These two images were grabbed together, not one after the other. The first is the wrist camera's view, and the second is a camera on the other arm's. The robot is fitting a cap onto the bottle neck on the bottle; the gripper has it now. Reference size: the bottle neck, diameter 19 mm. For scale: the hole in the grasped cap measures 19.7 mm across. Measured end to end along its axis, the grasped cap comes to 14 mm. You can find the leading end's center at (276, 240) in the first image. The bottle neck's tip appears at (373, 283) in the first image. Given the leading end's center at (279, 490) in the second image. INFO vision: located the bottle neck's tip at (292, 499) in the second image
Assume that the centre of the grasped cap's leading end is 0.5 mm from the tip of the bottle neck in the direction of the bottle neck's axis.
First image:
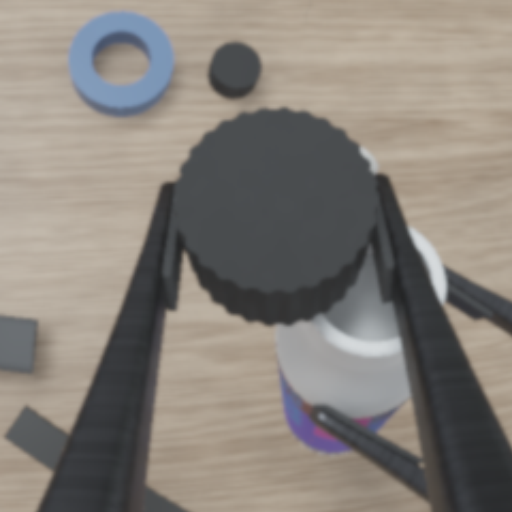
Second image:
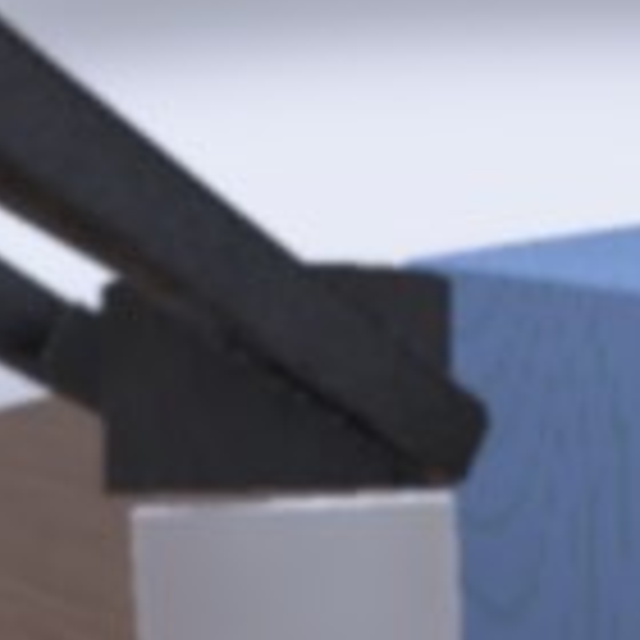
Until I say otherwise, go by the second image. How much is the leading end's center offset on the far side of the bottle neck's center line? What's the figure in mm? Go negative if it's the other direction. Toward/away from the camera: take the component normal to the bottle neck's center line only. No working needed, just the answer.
13.7
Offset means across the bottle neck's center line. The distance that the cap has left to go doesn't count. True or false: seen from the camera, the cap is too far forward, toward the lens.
False
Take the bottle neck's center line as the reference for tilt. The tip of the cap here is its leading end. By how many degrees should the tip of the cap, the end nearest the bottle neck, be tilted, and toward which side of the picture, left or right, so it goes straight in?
2° to the right
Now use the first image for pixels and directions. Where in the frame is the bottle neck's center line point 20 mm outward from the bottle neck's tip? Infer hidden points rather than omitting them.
(390, 227)
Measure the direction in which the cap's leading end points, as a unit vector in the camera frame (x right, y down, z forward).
[0.03, 0.48, 0.88]
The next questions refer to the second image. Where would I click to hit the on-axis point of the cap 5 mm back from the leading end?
(277, 416)
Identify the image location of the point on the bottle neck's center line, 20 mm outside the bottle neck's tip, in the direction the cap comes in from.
(275, 165)
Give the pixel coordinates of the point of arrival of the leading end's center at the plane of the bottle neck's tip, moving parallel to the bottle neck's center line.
(279, 498)
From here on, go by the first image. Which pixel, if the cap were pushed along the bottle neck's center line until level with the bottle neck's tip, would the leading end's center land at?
(277, 241)
